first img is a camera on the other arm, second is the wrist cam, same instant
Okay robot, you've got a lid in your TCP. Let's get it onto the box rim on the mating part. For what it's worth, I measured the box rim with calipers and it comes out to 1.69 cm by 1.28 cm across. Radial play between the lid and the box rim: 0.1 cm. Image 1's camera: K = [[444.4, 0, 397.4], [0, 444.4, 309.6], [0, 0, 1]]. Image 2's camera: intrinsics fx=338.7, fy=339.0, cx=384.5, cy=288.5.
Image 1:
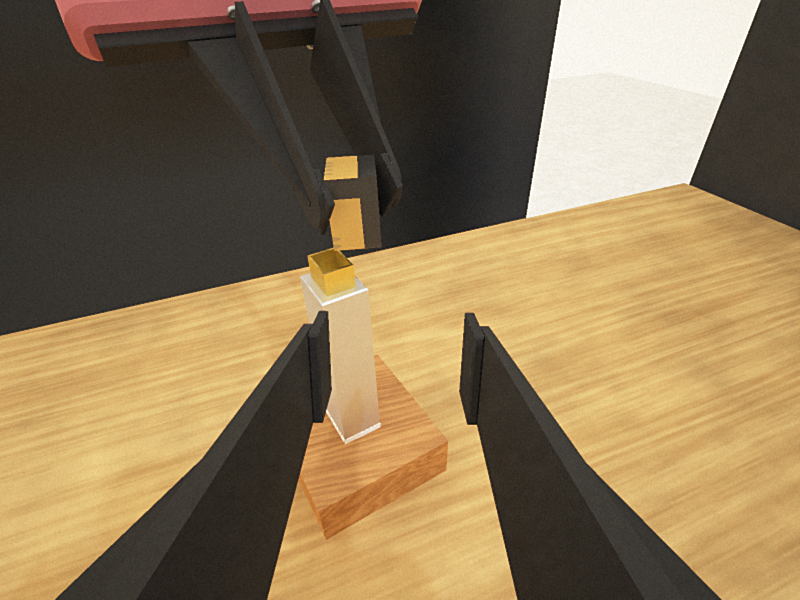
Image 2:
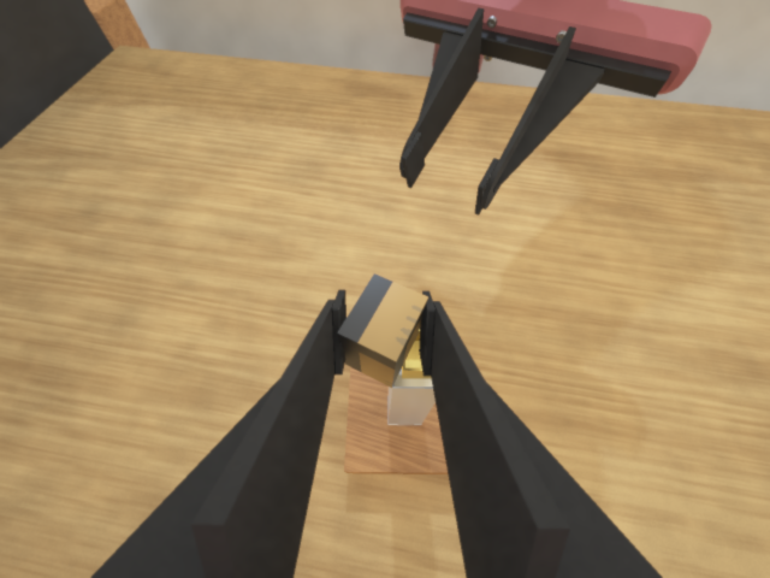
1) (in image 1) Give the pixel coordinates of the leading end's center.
(357, 235)
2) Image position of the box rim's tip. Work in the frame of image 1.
(330, 260)
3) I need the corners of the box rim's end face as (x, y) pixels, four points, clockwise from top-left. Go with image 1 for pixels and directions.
(307, 255), (335, 246), (353, 264), (323, 274)
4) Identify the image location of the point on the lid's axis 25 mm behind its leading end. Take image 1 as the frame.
(351, 176)
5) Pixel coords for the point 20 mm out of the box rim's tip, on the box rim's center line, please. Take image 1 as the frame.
(323, 214)
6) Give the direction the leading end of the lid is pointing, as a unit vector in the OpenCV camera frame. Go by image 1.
[0.04, 0.78, 0.62]
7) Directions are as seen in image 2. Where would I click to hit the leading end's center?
(382, 348)
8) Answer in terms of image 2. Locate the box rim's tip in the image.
(419, 349)
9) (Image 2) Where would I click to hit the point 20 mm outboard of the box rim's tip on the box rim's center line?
(425, 327)
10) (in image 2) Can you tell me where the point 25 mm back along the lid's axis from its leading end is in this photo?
(384, 319)
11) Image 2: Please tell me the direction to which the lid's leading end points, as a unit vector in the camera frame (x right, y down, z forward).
[-0.02, 0.51, 0.86]
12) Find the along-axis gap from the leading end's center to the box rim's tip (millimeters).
5.8 mm
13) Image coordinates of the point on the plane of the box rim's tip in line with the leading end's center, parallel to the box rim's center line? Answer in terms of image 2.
(382, 354)
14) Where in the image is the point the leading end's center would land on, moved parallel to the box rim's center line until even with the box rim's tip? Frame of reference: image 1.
(358, 247)
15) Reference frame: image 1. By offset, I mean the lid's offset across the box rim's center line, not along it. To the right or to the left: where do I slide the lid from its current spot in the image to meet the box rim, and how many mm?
To the left, 12.2 mm
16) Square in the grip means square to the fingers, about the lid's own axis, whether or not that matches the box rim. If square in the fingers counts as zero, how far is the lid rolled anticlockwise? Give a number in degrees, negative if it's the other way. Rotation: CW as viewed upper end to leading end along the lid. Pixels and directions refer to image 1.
-26
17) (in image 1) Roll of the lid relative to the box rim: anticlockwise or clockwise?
clockwise
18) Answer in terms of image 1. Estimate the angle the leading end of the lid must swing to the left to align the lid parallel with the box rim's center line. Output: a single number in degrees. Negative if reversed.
1
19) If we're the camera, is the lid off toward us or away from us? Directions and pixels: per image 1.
away from us
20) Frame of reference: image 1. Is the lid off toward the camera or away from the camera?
away from the camera
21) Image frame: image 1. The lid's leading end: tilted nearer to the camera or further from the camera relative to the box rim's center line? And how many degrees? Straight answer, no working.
0 degrees
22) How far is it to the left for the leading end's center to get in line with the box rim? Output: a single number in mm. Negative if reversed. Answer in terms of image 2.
-13.6
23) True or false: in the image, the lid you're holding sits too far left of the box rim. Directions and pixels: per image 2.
True
